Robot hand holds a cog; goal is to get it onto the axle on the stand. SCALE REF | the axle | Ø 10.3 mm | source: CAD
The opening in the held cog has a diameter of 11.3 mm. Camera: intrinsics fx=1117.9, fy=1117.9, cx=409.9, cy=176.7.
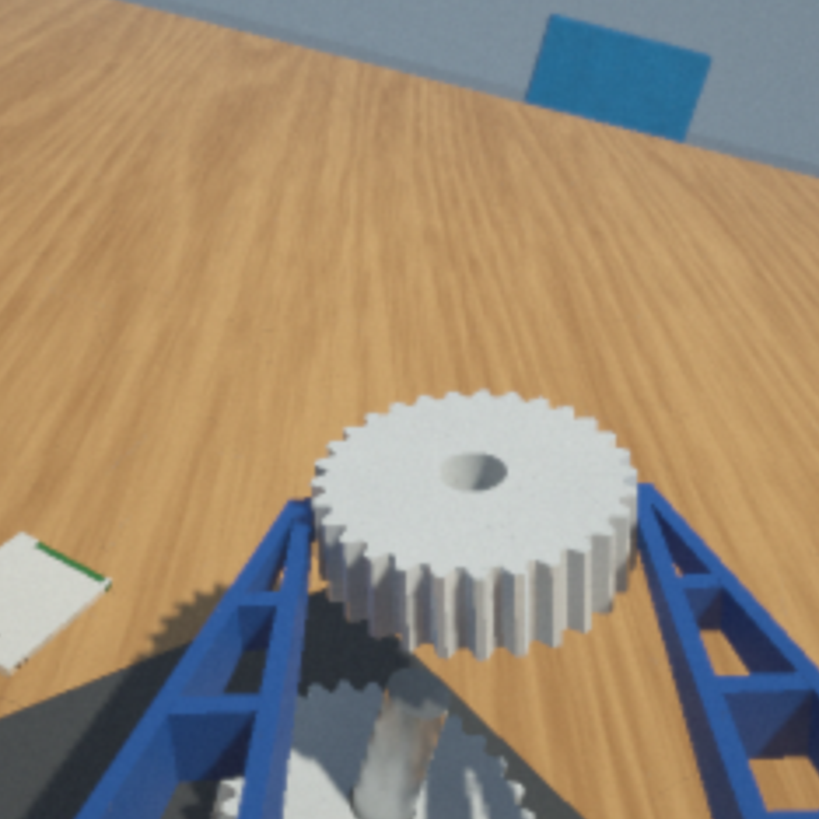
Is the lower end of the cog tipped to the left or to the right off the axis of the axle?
Right
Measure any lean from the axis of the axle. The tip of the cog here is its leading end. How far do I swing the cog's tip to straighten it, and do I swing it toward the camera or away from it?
5.2°, toward the camera
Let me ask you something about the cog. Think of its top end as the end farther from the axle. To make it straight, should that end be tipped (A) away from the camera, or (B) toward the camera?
A
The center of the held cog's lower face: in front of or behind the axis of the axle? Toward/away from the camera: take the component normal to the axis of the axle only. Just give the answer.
Behind
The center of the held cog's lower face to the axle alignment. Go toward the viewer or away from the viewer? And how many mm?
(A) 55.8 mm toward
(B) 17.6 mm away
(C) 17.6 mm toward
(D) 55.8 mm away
C
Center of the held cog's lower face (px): (475,545)
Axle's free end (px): (418,692)
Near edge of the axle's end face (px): (411,715)
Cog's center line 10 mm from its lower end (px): (473,493)
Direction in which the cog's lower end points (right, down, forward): [0.05, 0.95, 0.32]
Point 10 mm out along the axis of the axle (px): (435,641)
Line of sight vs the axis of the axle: 49.4°
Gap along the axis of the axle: 16.8 mm
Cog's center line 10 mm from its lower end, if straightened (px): (492,495)
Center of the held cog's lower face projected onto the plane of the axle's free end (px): (448,626)
